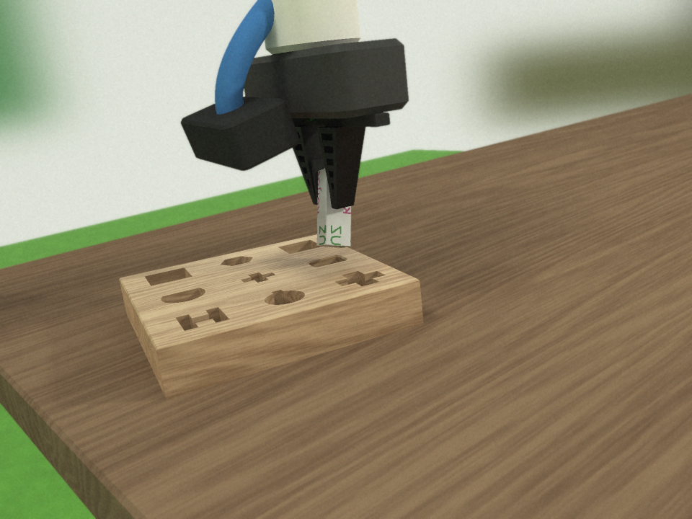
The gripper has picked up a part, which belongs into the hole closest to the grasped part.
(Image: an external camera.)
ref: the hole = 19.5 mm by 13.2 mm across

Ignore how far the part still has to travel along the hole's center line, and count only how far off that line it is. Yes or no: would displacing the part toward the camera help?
No
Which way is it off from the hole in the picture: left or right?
Right
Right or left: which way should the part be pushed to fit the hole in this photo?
It should be pushed to the left.
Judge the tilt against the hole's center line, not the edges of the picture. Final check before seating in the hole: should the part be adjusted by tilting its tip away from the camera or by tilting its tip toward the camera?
It should be adjusted by tilting its tip 20° away from the camera.
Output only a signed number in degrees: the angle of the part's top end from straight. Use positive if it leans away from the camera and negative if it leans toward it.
20
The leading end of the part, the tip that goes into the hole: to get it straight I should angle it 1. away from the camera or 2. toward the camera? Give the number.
1
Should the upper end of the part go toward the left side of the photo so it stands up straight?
Yes
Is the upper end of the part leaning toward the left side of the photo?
No
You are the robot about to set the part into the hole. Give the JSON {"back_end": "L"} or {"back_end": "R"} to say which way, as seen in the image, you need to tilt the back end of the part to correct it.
{"back_end": "L"}
